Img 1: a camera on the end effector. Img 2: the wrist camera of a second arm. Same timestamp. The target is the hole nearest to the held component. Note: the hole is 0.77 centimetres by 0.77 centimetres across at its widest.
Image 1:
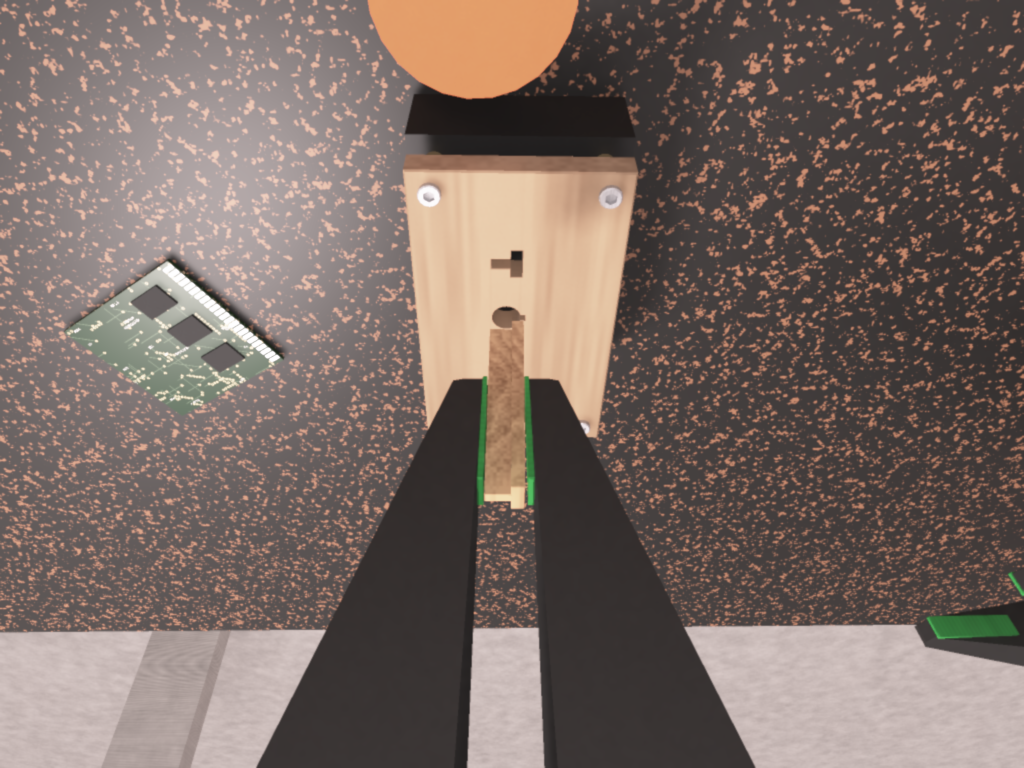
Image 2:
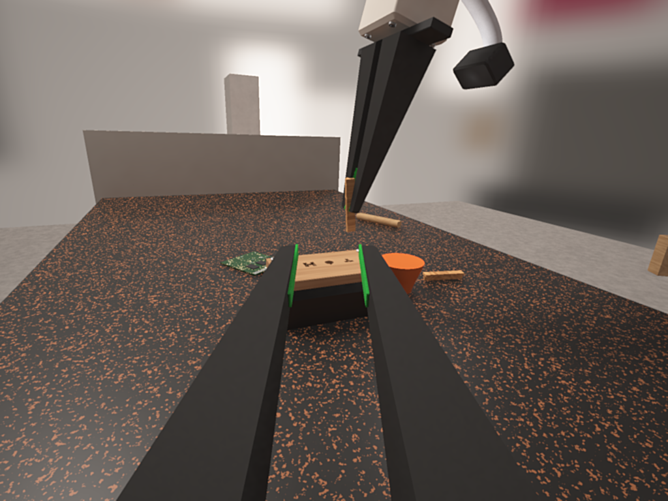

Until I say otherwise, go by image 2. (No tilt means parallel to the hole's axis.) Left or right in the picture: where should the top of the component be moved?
Right

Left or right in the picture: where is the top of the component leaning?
Left

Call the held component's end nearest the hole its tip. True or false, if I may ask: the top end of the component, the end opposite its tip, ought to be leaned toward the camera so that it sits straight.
False
